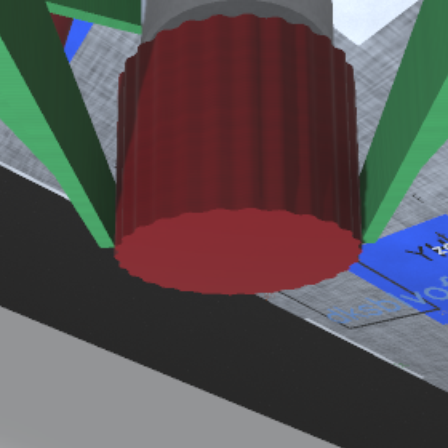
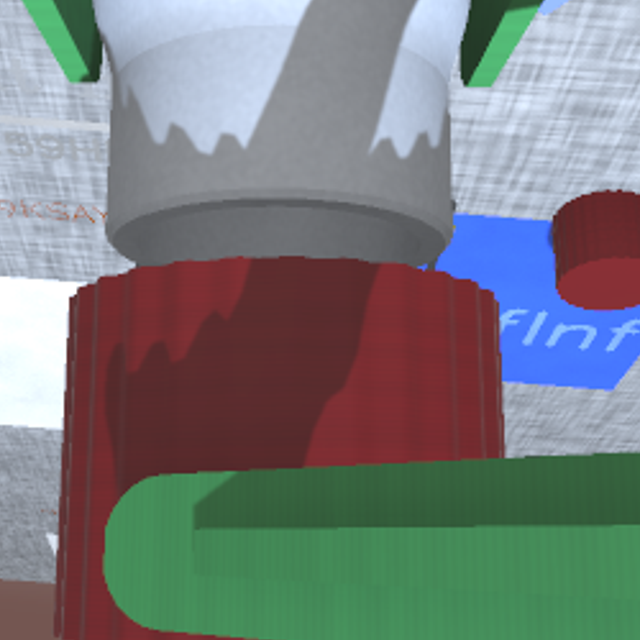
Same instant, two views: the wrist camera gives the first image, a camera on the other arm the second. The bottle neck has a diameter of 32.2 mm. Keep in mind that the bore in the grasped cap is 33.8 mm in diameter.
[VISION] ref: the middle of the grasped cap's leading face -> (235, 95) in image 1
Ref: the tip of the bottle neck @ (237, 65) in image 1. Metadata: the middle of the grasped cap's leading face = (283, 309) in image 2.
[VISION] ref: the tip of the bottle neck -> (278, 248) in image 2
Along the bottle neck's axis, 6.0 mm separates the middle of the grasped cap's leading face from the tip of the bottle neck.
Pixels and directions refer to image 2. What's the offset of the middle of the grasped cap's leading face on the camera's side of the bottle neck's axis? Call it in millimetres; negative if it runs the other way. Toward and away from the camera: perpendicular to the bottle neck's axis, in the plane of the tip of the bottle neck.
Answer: +1

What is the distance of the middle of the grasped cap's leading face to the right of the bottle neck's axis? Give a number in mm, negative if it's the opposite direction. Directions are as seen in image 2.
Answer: 0
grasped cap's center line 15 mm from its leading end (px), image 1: (236, 180)
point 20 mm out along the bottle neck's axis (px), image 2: (276, 464)
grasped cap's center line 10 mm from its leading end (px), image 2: (283, 419)
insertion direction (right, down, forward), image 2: [0.01, -0.98, 0.22]
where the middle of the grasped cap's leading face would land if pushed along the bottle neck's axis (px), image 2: (284, 247)
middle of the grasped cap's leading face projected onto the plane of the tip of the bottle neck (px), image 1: (235, 62)

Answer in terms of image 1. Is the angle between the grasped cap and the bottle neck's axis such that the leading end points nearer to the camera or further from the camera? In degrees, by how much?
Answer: 0°
